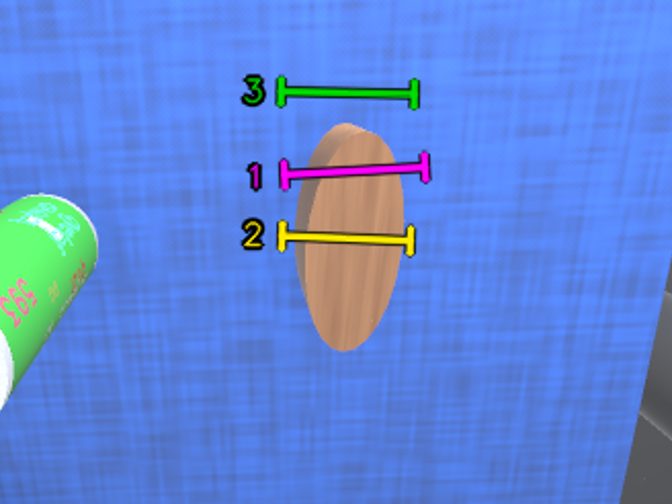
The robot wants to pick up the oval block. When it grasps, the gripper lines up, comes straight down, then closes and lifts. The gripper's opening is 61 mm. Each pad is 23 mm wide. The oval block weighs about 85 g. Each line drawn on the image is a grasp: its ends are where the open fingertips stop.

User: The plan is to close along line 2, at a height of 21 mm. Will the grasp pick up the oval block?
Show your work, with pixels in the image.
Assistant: Open fingertips: [282, 235] and [410, 240]
Way in: clear.
The fingers overlap it by 21 mm from their tips.
Width at the pads: 41 mm
Once gripped, the pads press on it head-on.
Weight: about 85 g
Center of mass: [344, 235], 2 mm horizontally from the middle of where it's gripped
The pads can hold that.
Answer: Yes.
